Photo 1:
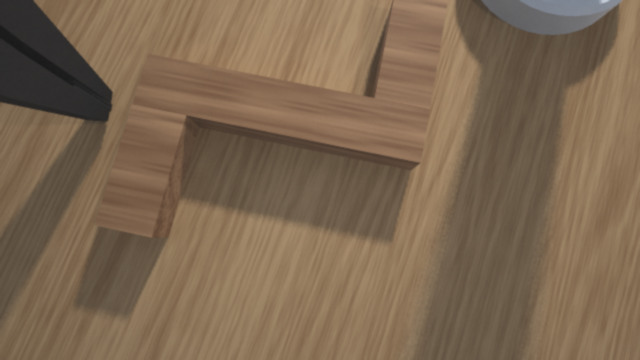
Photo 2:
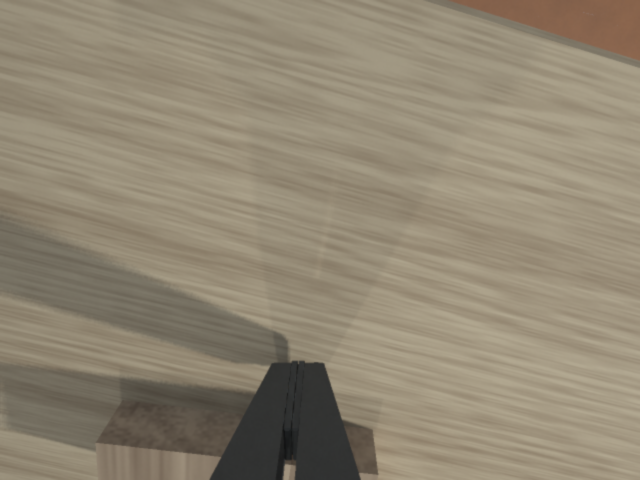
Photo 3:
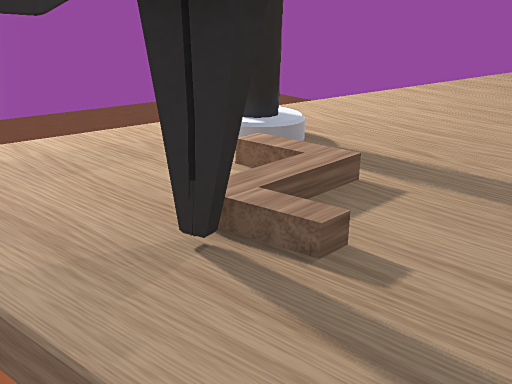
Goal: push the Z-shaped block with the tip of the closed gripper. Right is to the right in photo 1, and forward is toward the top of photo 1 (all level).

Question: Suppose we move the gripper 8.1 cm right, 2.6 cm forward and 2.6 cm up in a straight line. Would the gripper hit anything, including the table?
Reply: Yes
